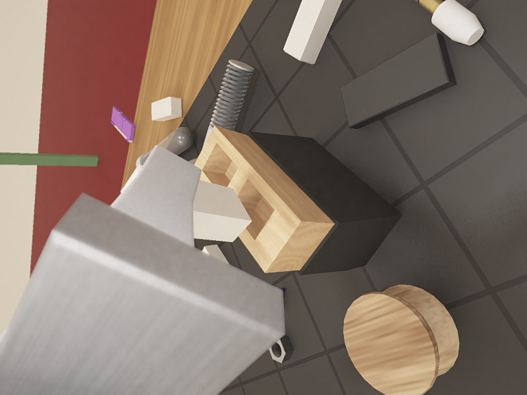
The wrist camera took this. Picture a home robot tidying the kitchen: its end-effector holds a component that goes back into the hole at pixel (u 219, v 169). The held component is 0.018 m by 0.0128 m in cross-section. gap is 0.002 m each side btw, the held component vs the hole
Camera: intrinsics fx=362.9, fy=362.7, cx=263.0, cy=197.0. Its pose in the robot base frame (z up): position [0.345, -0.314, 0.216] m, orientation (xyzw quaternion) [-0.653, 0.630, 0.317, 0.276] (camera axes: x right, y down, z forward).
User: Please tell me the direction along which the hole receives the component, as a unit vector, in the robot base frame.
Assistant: [-0.13, 0.09, -0.99]

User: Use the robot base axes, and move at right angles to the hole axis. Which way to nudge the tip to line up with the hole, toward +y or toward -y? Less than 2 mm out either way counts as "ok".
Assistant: +y

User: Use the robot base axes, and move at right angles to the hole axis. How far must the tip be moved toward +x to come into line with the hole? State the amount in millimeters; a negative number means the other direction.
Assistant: 21

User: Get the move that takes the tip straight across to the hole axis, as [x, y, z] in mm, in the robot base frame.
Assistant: [20.7, 27.3, -0.2]

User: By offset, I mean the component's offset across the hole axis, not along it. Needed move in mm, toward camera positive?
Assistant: -28 mm

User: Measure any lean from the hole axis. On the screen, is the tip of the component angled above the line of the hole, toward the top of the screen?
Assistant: No

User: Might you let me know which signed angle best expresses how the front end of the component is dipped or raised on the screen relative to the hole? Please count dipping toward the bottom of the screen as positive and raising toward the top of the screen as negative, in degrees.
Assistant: +4.4°

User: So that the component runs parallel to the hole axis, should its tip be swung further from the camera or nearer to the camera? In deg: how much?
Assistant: nearer, 2.3°
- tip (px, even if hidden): (234, 215)
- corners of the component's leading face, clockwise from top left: (234, 192), (251, 221), (234, 238), (219, 209)
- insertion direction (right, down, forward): [0.69, 0.09, 0.72]
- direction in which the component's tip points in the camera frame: [0.65, 0.16, 0.74]
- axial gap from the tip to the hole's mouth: 11 mm
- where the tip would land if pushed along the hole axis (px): (253, 216)
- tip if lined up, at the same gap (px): (200, 165)
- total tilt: 5.0°
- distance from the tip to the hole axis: 34 mm
